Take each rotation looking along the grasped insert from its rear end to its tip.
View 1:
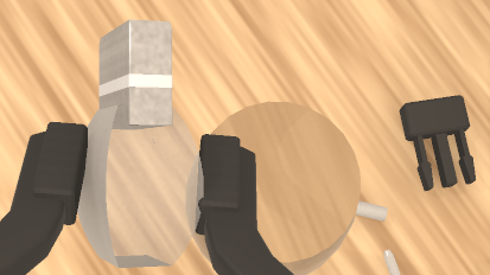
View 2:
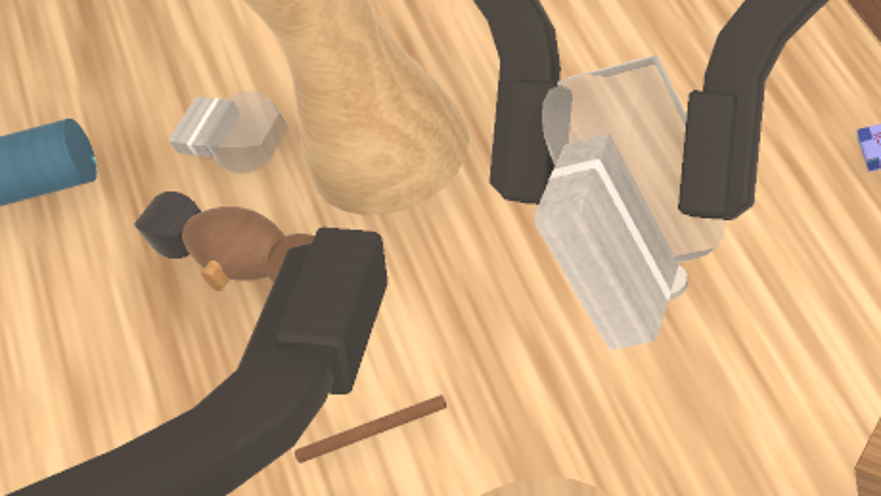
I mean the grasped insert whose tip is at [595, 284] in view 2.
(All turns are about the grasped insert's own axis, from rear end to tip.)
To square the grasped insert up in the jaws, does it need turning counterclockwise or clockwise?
counterclockwise
